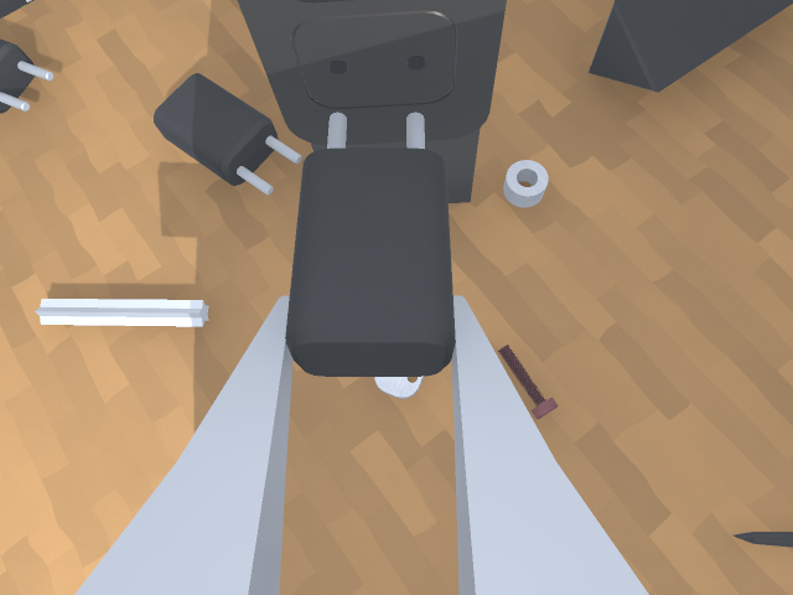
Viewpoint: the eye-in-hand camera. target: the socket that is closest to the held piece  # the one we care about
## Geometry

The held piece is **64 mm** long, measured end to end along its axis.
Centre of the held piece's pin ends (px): (376, 117)
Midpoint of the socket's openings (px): (377, 65)
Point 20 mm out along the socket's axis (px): (377, 135)
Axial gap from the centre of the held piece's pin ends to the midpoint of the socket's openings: 10.1 mm
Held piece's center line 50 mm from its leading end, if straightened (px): (378, 309)
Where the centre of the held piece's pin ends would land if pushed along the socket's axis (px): (376, 84)
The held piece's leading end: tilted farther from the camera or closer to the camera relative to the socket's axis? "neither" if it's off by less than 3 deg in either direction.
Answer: Farther
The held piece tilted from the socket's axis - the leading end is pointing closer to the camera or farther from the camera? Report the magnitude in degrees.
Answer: Farther, 8 deg
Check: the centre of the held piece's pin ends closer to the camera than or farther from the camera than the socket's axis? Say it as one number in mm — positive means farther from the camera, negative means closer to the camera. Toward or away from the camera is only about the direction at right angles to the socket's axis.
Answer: 6.6
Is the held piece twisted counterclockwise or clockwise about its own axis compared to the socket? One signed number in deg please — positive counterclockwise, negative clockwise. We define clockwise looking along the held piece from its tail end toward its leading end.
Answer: -3
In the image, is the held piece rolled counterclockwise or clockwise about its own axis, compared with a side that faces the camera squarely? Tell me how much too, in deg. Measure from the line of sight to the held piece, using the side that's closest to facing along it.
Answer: Counterclockwise, 3 deg
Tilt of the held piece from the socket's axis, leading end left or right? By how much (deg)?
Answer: Right, 1 deg
